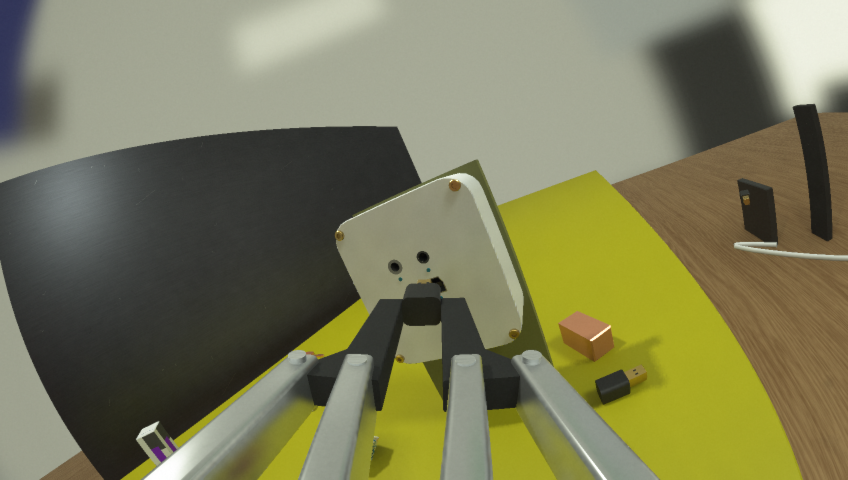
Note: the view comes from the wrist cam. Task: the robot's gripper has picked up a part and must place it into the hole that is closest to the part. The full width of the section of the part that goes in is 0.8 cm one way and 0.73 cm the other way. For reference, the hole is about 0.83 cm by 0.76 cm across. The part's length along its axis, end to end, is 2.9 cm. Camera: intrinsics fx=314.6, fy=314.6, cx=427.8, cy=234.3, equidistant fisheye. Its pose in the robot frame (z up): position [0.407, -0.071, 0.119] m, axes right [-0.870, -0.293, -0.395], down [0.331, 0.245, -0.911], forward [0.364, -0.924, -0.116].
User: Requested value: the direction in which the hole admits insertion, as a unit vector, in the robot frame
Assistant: [0.00, -1.00, 0.00]
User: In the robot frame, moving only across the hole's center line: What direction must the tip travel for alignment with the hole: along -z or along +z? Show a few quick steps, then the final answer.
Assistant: Move right ≈ 2.0 mm, along [-0.91, 0.00, -0.41]
Move down in the image ≈ 3.8 mm, along [0.41, 0.00, -0.91]
z: 2.0 × -0.41 + 3.8 × -0.91 = -4.3 mm
Answer: -z
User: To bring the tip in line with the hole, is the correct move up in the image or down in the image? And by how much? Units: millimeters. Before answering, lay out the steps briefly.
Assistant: Tip at [424, 286], hole at [435, 285]
Gap along the axis ≈ 10.8 mm
Pushed straight in, it lands at [431, 278]
Its miss has a component of 7.3 px up in the image
Scale that way ≈ 1.92 px/mm
Offset = 7.3 / 1.92 = 3.8 mm
Answer: 3.8 mm down
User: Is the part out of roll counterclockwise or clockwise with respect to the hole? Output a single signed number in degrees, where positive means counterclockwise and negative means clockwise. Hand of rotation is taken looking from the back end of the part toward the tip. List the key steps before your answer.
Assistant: Across its tip, its midline runs from [415, 287] to [433, 286]
Matched to the hole, that would run from [416, 290] to [432, 283]
So it's rolled about 22° clockwise
Answer: -22
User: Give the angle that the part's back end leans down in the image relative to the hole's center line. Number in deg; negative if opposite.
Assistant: -7
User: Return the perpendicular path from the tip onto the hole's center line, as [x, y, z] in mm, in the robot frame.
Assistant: [-0.3, 0.0, -4.3]
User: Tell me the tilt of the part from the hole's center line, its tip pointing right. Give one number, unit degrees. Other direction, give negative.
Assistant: -15
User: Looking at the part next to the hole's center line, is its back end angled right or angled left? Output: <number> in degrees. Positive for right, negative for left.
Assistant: 15
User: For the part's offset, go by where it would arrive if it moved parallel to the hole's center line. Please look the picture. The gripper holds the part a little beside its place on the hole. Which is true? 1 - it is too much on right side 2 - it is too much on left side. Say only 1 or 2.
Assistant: 2
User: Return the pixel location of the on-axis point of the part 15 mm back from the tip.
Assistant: [423, 298]
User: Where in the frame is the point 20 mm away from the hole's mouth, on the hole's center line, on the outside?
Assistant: [422, 304]
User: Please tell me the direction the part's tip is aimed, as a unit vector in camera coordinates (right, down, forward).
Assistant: [0.03, -0.14, 0.99]
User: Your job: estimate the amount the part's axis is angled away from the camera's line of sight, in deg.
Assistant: 18
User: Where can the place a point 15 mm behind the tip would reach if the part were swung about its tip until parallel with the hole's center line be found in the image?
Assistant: [413, 301]
